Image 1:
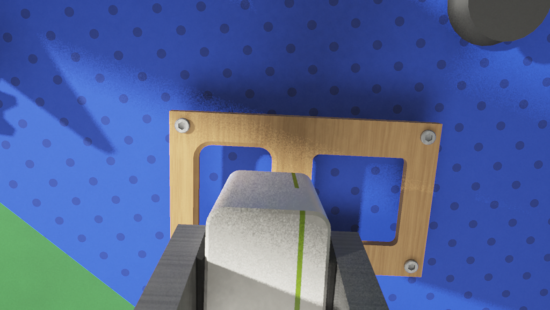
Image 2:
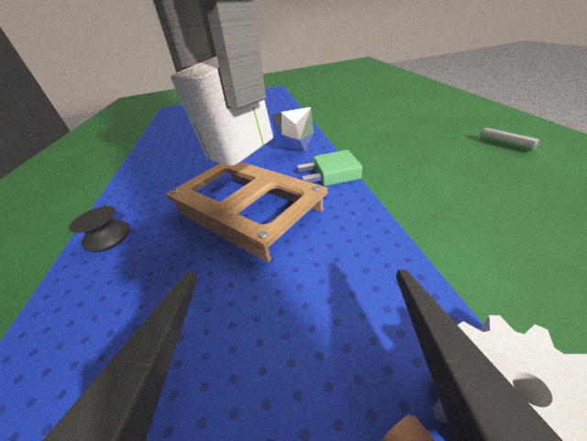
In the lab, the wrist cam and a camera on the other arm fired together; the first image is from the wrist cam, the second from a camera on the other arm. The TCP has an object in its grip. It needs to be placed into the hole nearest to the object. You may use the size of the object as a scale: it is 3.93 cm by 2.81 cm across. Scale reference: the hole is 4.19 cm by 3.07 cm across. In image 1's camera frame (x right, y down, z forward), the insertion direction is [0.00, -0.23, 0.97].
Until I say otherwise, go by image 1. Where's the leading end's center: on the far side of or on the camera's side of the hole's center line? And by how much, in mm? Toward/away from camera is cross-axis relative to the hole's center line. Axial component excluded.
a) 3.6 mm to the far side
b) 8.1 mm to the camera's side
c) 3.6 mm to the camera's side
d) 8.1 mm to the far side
c
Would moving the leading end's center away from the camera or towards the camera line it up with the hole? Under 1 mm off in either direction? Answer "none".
away
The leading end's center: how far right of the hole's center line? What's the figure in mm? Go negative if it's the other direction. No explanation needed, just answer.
+14.6
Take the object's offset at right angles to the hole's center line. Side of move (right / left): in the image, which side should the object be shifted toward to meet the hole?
Left
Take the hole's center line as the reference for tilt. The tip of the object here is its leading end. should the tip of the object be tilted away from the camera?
no
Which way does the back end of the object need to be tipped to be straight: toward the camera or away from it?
The back end needs to be tipped away from the camera.
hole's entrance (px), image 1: (234, 195)
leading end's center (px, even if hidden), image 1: (267, 228)
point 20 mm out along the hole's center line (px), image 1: (229, 212)
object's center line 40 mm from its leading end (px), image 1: (265, 279)
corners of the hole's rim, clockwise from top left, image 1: (198, 145), (272, 148), (268, 243), (197, 240)
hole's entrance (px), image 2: (269, 200)
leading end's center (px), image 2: (240, 147)
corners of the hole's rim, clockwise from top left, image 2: (233, 210), (272, 181), (304, 192), (265, 224)
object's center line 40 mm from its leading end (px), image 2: (217, 80)
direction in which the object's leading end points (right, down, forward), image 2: [0.17, 0.71, 0.68]
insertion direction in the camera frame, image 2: [0.12, 0.76, 0.64]
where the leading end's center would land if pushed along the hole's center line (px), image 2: (253, 196)
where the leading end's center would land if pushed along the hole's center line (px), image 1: (269, 193)
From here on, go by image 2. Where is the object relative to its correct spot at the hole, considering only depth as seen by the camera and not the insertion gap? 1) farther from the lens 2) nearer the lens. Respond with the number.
1
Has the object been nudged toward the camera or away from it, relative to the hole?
Away from it
